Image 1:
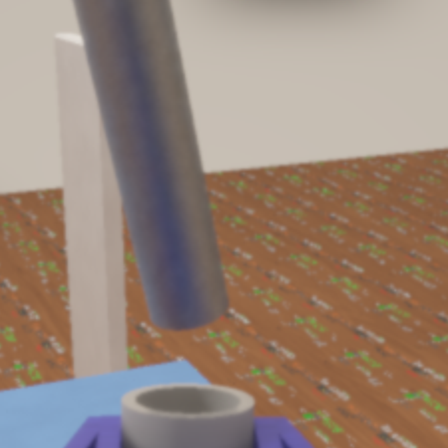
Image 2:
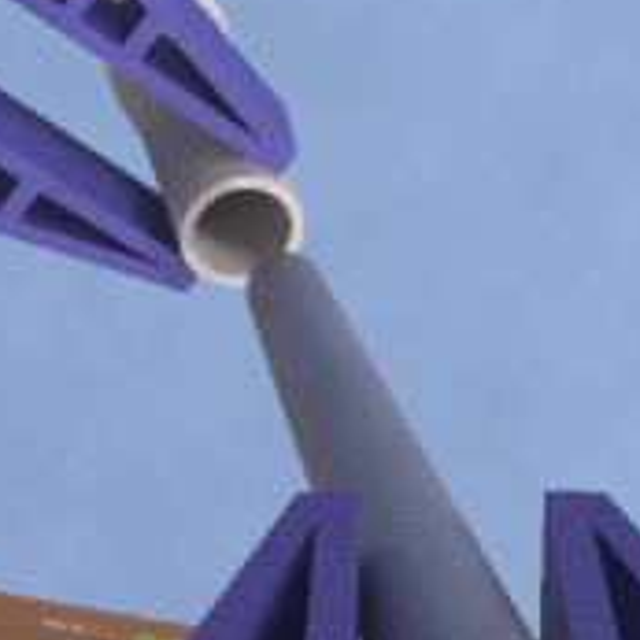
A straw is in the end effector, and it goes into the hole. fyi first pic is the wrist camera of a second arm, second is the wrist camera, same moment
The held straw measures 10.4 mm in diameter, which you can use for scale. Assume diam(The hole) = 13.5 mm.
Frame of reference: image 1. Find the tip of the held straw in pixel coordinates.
[189, 309]
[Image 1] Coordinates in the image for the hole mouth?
[187, 399]
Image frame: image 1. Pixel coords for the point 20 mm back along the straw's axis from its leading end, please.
[158, 165]
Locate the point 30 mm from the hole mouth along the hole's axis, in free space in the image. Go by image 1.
[192, 160]
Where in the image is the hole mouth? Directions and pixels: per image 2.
[242, 232]
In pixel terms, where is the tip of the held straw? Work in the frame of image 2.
[285, 290]
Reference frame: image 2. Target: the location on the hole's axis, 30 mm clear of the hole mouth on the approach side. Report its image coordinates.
[295, 358]
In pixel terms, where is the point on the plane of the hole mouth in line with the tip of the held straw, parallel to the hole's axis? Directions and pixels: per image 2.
[266, 247]
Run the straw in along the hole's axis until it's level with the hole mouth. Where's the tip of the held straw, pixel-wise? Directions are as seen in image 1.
[188, 391]
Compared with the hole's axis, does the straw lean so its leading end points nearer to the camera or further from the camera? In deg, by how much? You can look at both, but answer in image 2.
23.2° further
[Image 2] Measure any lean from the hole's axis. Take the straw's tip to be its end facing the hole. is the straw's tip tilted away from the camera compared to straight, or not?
yes
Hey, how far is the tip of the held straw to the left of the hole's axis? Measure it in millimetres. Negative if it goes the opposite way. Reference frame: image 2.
-2.2
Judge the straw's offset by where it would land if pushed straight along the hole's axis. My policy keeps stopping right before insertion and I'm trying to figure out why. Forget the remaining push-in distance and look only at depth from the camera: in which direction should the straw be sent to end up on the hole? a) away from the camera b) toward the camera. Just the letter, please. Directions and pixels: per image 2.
b
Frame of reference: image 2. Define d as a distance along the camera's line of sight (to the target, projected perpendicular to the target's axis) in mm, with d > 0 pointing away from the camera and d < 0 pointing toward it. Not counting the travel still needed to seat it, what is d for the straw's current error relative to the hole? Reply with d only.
3.7
